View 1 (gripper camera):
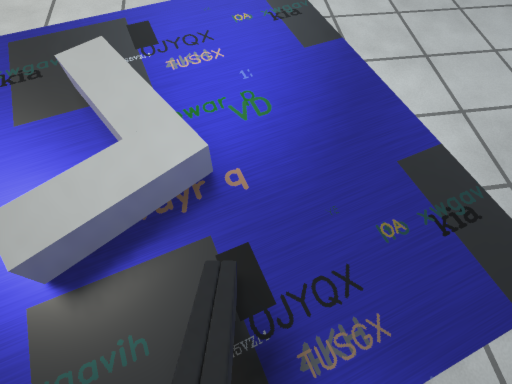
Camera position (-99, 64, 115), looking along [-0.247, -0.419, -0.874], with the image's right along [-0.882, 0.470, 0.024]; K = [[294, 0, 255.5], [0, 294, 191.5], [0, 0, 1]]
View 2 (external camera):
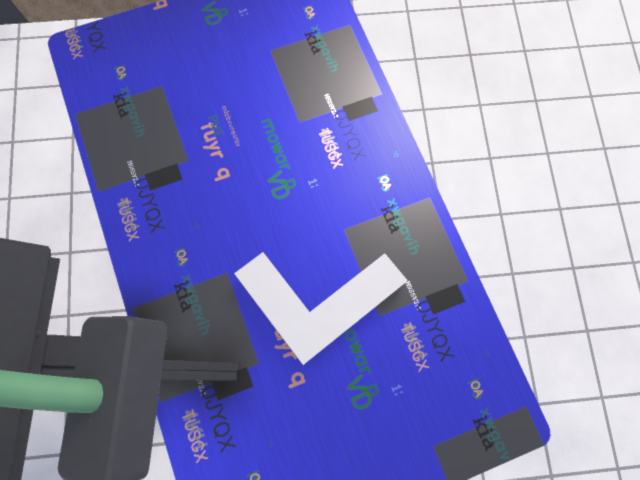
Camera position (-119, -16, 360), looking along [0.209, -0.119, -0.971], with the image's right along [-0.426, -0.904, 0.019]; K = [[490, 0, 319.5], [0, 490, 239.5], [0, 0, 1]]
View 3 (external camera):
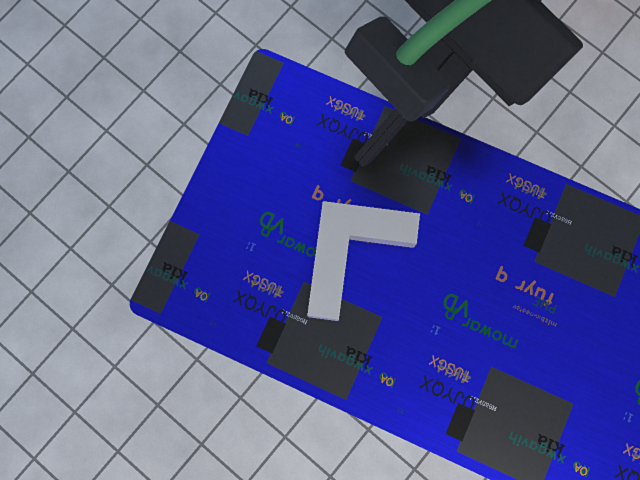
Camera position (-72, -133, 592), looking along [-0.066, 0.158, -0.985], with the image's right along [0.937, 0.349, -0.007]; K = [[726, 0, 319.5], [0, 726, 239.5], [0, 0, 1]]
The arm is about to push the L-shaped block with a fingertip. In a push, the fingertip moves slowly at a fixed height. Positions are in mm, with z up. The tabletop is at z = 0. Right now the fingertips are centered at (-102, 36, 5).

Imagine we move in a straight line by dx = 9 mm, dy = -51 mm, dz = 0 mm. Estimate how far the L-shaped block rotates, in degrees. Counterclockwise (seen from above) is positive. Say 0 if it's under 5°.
0

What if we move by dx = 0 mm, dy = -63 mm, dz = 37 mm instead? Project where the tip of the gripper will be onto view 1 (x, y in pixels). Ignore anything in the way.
(137, 89)

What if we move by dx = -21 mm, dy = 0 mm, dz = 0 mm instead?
(271, 249)

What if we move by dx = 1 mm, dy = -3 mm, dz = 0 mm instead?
(215, 269)

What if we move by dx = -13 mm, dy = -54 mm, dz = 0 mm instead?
(197, 157)
